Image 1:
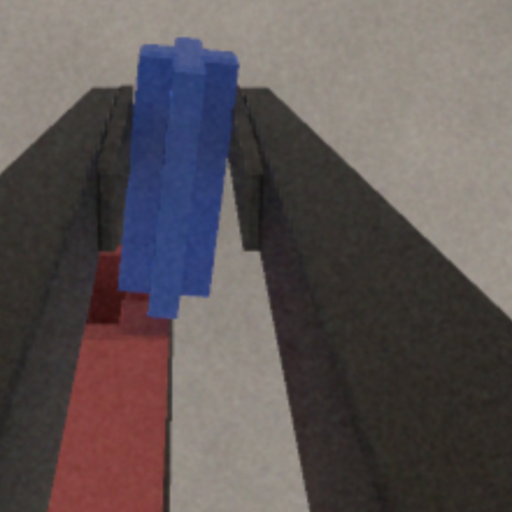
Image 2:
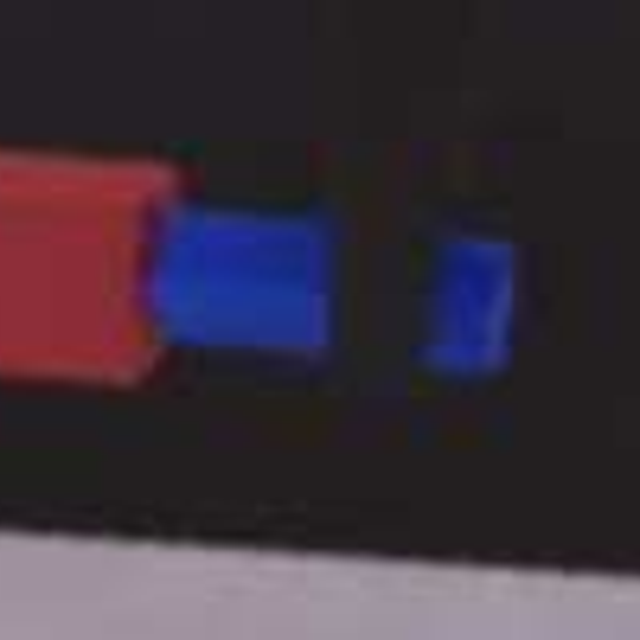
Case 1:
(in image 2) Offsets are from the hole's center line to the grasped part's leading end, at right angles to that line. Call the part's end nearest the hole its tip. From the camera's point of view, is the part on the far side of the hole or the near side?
The near side
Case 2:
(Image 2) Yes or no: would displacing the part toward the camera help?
No
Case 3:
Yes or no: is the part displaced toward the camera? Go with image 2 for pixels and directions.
Yes
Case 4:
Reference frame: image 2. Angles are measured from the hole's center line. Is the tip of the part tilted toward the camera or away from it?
away
